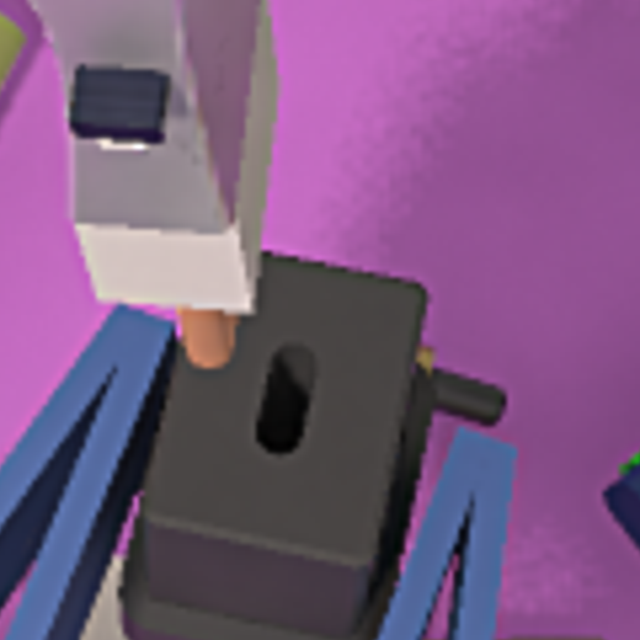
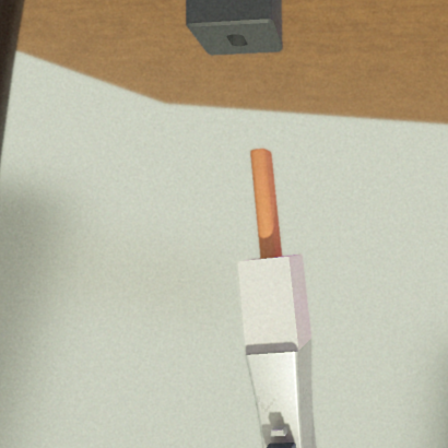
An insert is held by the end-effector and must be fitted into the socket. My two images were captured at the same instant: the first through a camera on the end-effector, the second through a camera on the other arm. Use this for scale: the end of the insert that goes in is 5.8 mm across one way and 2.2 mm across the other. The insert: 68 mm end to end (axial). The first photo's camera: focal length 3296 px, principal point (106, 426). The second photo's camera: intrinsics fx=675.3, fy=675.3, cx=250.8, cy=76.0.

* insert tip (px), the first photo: (214, 310)
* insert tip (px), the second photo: (261, 151)
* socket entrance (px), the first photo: (286, 399)
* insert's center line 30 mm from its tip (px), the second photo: (284, 391)
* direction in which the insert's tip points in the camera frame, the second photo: [-0.10, -0.96, 0.25]
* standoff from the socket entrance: 16 mm
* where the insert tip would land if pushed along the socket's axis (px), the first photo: (212, 420)
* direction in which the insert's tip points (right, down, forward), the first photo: [0.11, 0.32, 0.94]
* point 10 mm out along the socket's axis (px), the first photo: (292, 333)
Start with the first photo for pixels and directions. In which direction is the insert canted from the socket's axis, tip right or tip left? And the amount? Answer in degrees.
right, 5 deg
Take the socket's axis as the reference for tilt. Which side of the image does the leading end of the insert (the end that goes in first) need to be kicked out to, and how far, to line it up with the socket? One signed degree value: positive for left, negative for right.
5°
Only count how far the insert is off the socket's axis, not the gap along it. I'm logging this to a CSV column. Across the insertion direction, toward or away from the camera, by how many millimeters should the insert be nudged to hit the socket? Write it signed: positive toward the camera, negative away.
-1
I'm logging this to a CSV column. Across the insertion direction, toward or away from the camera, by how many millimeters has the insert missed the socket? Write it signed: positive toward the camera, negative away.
1
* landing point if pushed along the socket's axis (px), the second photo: (259, 35)
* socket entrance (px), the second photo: (237, 40)
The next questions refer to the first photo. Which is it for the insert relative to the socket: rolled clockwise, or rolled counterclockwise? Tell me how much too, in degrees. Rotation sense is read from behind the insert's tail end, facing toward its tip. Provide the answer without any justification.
counterclockwise, 6 deg
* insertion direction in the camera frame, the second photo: [-0.01, -0.97, 0.23]
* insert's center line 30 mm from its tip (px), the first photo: (154, 24)
